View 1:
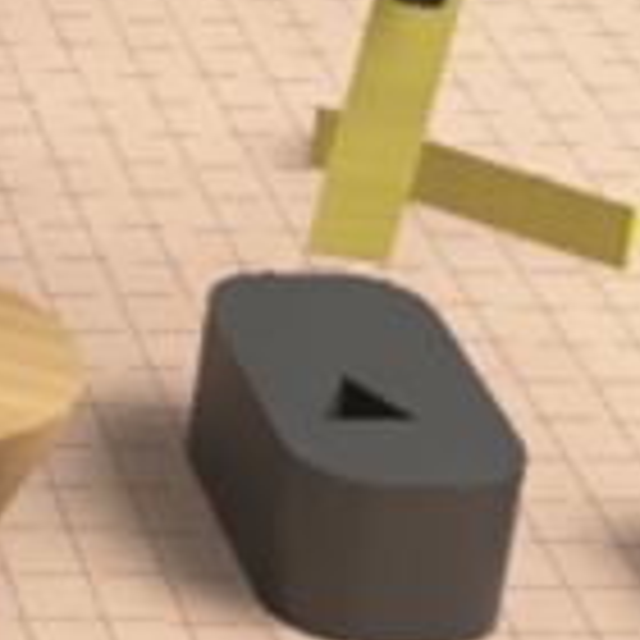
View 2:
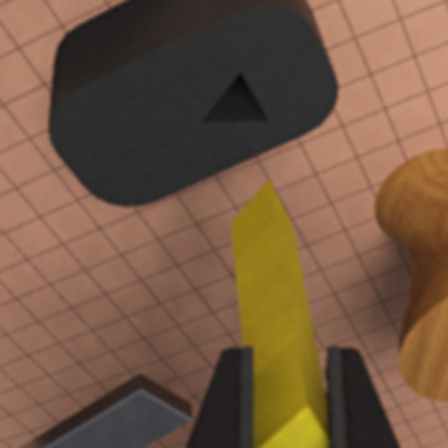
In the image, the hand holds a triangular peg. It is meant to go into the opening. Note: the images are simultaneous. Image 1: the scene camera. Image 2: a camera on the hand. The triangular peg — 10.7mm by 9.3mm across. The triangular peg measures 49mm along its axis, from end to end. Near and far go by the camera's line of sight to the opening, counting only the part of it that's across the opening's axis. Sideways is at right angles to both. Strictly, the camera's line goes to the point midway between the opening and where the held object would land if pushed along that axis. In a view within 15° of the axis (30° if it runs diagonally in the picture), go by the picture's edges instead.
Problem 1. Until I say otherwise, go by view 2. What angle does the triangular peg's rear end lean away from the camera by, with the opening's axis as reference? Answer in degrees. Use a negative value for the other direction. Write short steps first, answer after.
If it were straight, the triangular peg would be seen about 43° from end-on
It's seen about 37° from end-on
Its rear end leans 43 - 37 = 6° towards the camera, so its tip points away from the camera
Answer: -6
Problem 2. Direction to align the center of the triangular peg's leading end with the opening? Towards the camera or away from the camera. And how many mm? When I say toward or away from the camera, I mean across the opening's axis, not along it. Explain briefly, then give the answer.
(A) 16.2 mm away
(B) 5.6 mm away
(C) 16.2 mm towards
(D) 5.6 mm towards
View 2: tip at x=263, y=207, opening at x=237, y=105
View 1: tip at x=339, y=247, opening at x=361, y=404
Let g be the gap along the axis, d the offset away from view 2's camera, and s the offset to the right in view 2
s ≈ 1.0 mm
In view 2 it looks 17.5 mm out along the axis: 0.59 g + 0.81 d = 17.5
In view 1 it looks 18.4 mm out along the axis: 0.87 g - 0.05 d - 0.48 s = 18.4
Solving: g = 22.0 mm, d = 5.6 mm
Answer: D
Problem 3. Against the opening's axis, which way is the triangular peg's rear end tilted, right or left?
Left
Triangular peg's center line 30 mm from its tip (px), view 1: x=398, y=30
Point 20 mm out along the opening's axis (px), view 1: x=384, y=264
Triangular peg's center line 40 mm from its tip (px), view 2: x=291, y=386
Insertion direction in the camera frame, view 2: [-0.13, -0.69, 0.71]
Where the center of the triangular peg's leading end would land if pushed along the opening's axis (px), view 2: x=247, y=128
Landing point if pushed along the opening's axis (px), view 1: x=315, y=401
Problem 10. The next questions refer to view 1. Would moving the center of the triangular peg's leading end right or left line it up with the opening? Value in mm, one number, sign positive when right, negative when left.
5.5
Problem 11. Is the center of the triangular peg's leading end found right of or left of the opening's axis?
Left
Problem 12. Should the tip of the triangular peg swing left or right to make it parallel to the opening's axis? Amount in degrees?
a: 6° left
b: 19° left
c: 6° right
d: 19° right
c
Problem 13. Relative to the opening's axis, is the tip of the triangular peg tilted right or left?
Left
